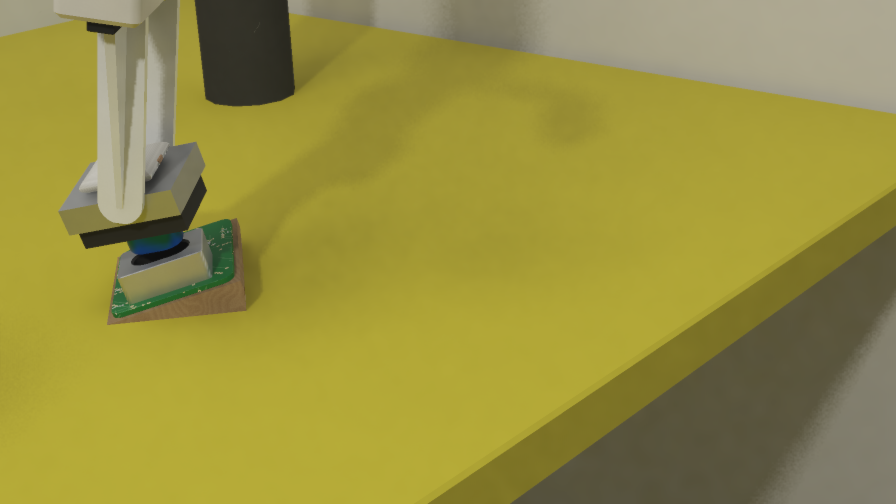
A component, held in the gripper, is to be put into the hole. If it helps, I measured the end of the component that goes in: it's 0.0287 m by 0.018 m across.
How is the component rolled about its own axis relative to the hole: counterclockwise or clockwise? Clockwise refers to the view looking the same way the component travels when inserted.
clockwise
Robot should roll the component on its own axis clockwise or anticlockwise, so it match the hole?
anticlockwise
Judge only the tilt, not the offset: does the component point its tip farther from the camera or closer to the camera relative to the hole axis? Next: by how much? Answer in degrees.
6° farther
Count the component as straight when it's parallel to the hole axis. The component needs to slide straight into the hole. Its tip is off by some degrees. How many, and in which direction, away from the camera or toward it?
6 degrees, away from the camera.
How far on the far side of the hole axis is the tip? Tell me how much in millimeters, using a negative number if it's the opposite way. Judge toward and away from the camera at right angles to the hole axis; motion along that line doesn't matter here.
-1.4
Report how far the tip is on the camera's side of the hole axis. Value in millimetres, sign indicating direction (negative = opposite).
1.4
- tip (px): [157, 243]
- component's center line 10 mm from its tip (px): [150, 226]
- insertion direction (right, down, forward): [0.27, 0.87, 0.41]
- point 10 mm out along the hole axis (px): [153, 234]
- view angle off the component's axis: 65°
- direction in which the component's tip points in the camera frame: [0.25, 0.83, 0.49]
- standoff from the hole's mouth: 5.4 mm
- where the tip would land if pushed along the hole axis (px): [161, 252]
